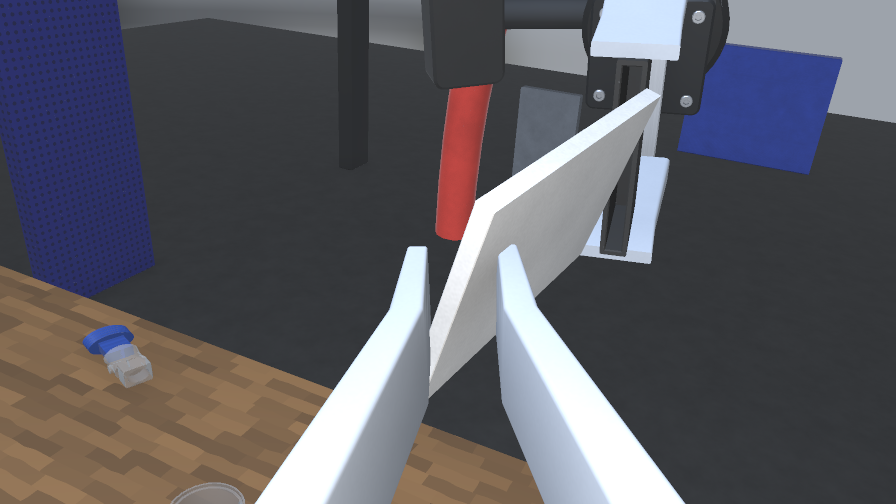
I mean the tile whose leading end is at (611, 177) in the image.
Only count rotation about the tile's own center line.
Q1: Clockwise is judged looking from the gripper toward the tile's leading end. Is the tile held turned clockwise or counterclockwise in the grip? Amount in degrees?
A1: clockwise, 20 deg
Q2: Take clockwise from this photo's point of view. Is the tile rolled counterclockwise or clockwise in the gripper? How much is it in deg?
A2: clockwise, 20 deg
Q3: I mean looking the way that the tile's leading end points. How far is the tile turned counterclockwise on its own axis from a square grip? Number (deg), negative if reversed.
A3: -20
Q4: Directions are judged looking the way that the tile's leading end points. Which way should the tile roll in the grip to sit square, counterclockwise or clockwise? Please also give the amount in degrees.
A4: counterclockwise, 20 deg
